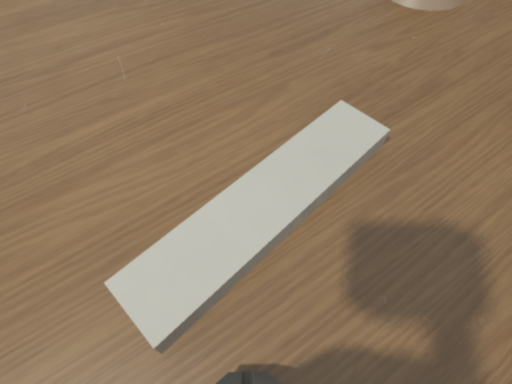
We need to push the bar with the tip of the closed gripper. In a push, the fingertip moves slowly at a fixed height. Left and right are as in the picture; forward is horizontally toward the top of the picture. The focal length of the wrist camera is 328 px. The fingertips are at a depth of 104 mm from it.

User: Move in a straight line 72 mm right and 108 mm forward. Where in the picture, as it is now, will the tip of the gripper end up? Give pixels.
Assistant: (392, 132)

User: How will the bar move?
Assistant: It slides along with almost no turn.
